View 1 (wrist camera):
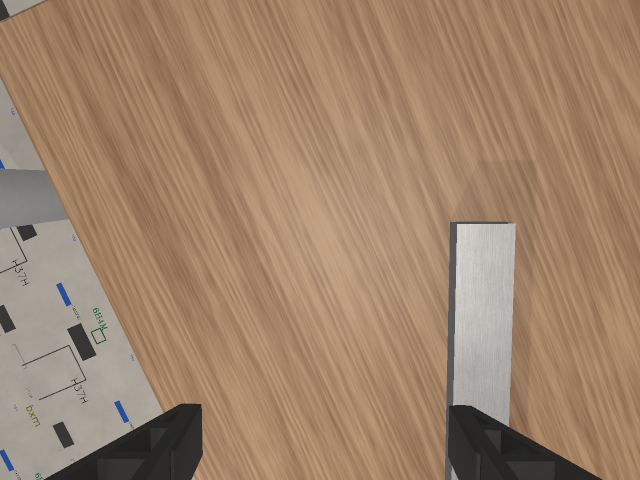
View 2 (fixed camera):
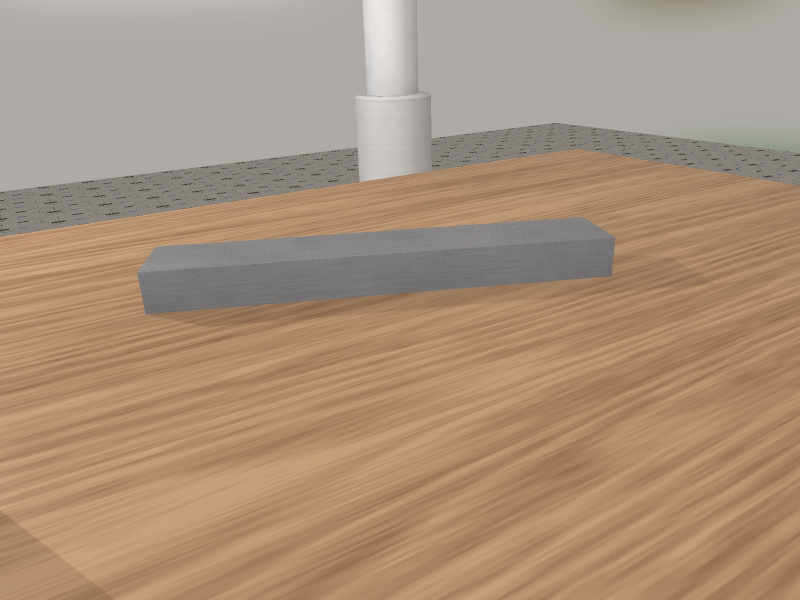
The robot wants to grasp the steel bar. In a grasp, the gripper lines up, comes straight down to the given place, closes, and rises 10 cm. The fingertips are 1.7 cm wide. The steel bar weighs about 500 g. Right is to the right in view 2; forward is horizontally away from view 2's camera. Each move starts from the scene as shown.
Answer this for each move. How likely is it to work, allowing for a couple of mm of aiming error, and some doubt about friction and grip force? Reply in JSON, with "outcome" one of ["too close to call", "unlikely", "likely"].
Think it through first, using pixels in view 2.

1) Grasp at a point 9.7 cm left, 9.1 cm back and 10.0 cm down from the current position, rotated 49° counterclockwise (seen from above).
Open fingertips: (70, 258) and (210, 296)
Their height above the table: 0.8 cm
Way in: clear.
The fingers overlap it by 0.6 cm from their tips.
They meet a corner or a slope.
That's too steep for friction to hold.
Answer: {"outcome": "unlikely"}

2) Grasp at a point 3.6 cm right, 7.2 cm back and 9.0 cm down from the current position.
Open fingertips: (487, 197) and (554, 253)
Their height above the table: 1.8 cm
Way in: clear.
Between the pads: nothing. They close 0.4 cm short of it.
Answer: {"outcome": "unlikely"}
